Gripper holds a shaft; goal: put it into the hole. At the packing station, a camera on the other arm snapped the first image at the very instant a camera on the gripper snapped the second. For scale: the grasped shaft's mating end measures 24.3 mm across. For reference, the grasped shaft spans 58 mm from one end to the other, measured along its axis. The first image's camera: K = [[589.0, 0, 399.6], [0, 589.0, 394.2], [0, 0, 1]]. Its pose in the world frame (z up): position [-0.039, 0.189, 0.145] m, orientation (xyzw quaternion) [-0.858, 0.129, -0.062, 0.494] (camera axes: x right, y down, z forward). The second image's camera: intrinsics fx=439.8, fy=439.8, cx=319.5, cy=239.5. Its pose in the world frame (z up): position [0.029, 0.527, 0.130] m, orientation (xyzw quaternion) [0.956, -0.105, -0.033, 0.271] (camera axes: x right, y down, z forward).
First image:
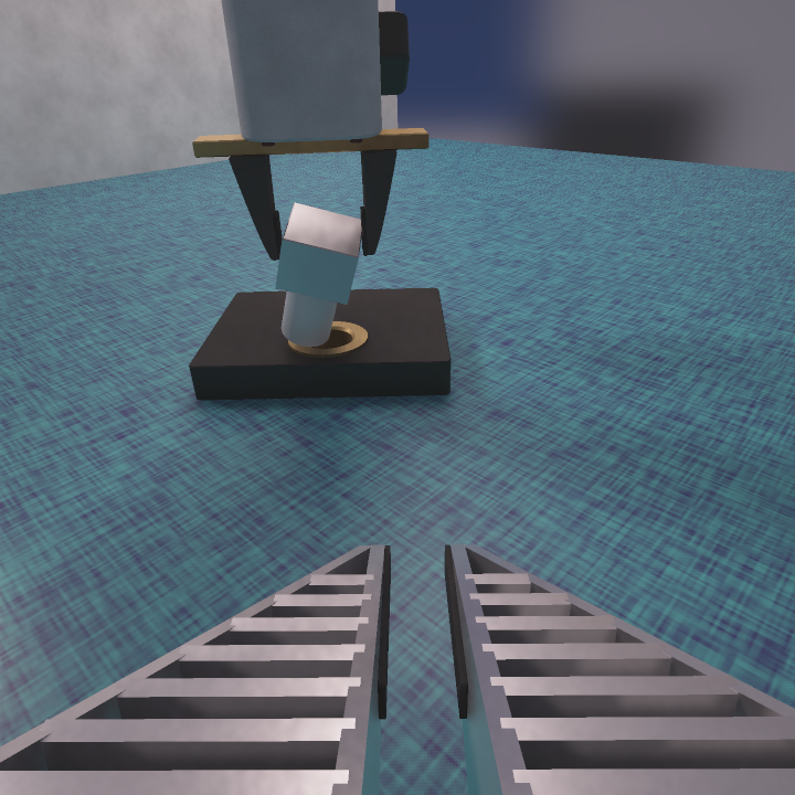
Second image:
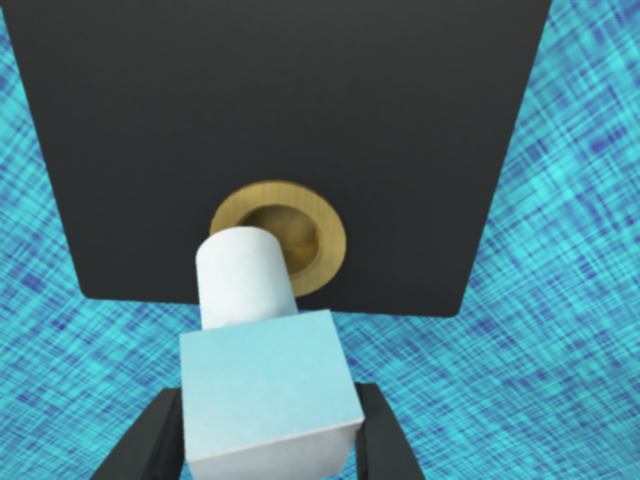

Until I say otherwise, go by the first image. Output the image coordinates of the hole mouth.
[328, 337]

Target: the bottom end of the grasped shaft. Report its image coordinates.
[305, 330]

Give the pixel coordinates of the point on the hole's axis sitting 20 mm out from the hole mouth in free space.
[324, 299]

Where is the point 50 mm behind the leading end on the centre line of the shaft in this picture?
[322, 244]

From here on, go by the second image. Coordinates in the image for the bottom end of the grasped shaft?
[239, 256]

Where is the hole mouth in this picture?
[277, 245]

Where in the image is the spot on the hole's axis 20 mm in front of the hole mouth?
[271, 286]

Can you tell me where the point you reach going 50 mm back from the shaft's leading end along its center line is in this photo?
[270, 428]

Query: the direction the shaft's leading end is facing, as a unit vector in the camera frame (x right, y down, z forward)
[-0.25, -0.71, 0.65]

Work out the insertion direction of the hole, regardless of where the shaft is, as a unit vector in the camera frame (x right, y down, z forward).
[0.01, -0.52, 0.85]

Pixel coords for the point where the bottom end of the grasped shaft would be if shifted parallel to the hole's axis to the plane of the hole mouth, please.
[242, 248]

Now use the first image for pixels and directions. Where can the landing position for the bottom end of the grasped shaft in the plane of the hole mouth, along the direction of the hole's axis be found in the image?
[306, 338]

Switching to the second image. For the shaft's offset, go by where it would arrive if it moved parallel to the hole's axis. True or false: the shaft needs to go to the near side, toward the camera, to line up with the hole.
True

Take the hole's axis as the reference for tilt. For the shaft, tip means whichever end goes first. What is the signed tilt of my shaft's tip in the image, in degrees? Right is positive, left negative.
-18°

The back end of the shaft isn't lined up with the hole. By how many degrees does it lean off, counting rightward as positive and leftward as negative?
+18°

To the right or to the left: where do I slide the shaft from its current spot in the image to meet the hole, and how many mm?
To the right, 10.1 mm

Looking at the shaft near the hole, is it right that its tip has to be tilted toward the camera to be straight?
No

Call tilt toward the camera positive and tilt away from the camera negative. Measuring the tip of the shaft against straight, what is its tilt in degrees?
+12°
